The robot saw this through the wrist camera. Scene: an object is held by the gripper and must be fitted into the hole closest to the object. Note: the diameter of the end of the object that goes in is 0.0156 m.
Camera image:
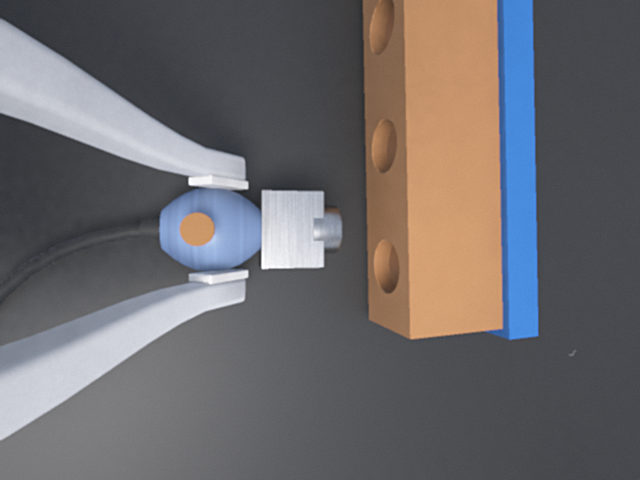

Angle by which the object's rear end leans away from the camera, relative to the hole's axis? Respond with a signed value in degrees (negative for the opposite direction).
6

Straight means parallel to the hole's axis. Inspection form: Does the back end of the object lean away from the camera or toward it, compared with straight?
The back end leans 6° away from the camera.

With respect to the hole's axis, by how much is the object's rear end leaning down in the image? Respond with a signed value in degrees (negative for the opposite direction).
-1

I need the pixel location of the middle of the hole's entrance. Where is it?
(385, 266)

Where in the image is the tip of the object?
(336, 229)

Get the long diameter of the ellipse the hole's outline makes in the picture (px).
52 px

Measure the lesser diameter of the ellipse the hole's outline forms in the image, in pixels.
24 px

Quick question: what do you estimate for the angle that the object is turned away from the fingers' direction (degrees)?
51°

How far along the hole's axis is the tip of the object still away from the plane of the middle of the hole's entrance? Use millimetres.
17.7 mm

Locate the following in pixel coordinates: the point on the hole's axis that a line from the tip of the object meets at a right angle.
(336, 269)

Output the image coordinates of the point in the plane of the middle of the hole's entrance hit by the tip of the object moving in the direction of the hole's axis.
(385, 228)

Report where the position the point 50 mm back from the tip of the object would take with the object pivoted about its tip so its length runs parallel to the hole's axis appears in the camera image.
(172, 232)
